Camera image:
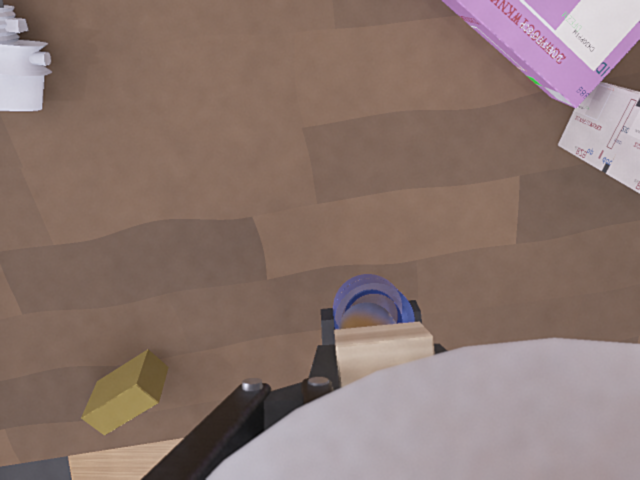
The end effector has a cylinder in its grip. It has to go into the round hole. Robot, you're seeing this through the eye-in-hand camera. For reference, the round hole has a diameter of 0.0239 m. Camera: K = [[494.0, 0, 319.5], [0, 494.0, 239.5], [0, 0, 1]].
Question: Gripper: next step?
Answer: Shift the cylinder 3.8 mm to the right and 1.9 mm toward the top of the picture. Then slide it straight in.
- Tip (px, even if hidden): (366, 329)
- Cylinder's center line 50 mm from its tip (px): (380, 365)
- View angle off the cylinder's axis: 14°

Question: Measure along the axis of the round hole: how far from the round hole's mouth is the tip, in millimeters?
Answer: Unclear from nearly end-on: roughly 1 to 23 mm. A look from the side would help.
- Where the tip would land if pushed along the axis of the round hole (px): (365, 327)
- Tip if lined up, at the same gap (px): (375, 325)
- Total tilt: 0°
